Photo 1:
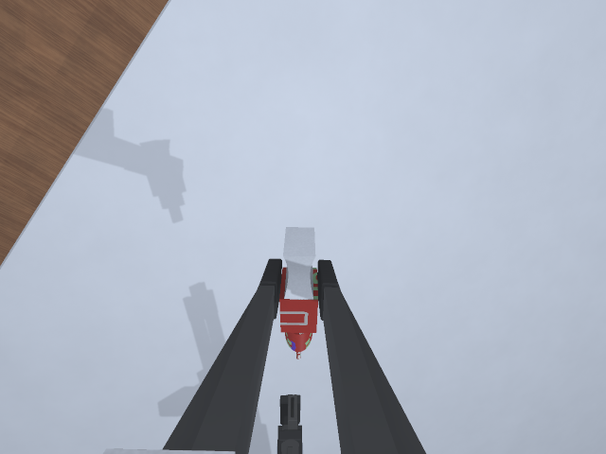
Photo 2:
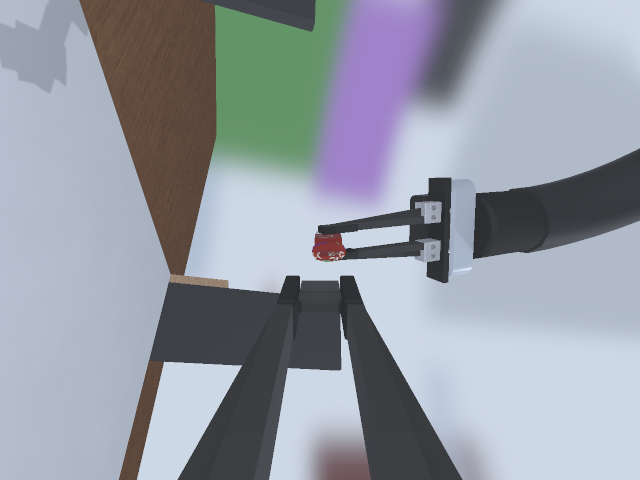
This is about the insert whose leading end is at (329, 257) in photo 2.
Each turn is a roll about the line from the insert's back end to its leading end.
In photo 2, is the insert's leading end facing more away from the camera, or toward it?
Toward
